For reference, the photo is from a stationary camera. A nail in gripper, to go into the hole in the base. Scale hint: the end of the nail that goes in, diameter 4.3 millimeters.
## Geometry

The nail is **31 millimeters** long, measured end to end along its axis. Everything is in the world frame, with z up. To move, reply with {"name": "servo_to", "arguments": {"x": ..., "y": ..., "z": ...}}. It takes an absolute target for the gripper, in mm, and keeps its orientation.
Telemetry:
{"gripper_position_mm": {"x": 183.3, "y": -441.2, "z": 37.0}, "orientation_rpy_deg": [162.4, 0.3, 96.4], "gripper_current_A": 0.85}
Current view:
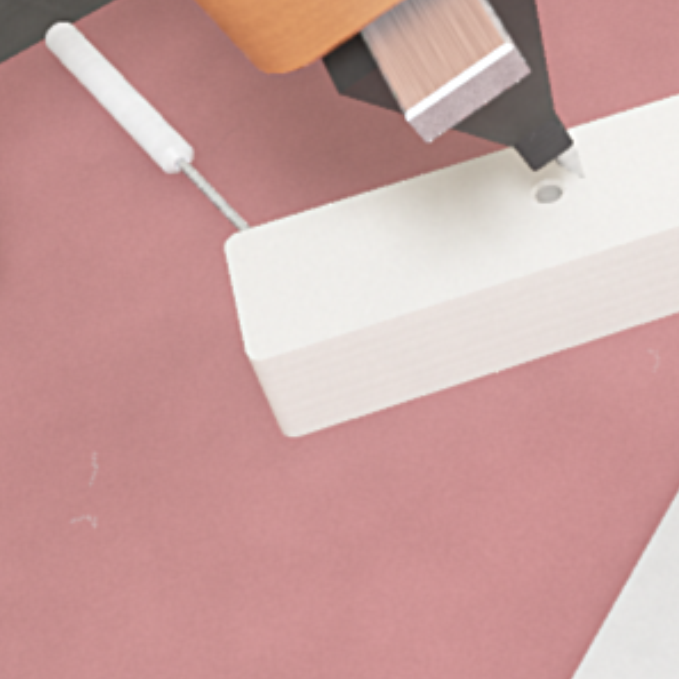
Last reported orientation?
[162.4, 0.3, 96.4]
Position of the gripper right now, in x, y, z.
{"x": 183.3, "y": -441.2, "z": 37.0}
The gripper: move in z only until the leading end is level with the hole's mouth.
{"name": "servo_to", "arguments": {"x": 183.3, "y": -441.2, "z": 36.8}}
